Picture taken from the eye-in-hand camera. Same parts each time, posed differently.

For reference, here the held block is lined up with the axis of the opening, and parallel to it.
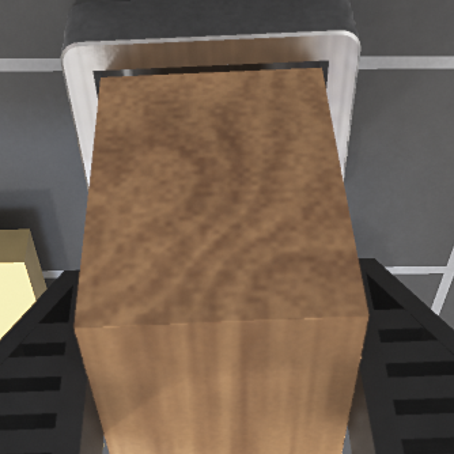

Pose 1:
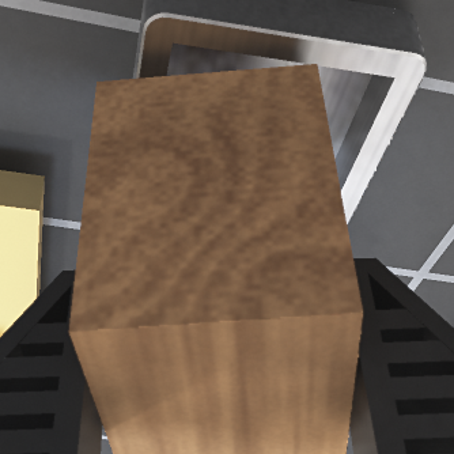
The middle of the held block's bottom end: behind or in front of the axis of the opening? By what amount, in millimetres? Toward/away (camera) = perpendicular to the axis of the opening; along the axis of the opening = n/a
1.8 mm in front
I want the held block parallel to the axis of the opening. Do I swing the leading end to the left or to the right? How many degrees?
0.9° right
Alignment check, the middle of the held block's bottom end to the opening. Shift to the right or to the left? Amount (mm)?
7.3 mm right
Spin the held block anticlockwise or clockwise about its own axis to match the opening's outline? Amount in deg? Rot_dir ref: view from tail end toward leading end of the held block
15.4° clockwise
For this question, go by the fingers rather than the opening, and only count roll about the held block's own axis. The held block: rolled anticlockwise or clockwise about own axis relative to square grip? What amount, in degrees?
2.5° anticlockwise

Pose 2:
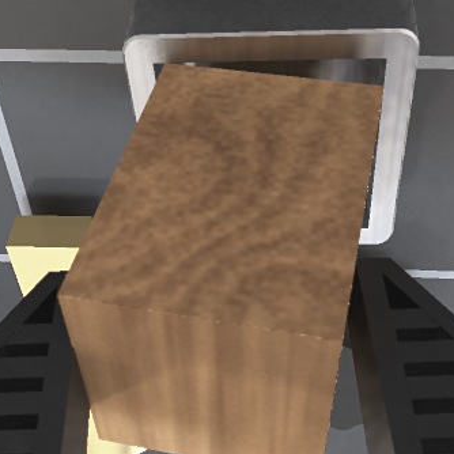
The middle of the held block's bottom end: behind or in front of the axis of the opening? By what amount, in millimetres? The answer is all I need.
0.5 mm in front
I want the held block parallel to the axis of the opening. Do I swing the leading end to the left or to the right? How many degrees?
8.4° left
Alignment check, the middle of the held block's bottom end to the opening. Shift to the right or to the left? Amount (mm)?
0.1 mm right
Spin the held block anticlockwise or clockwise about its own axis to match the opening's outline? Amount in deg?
2.5° anticlockwise
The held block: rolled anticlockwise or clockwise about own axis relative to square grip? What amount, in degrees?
0.1° clockwise
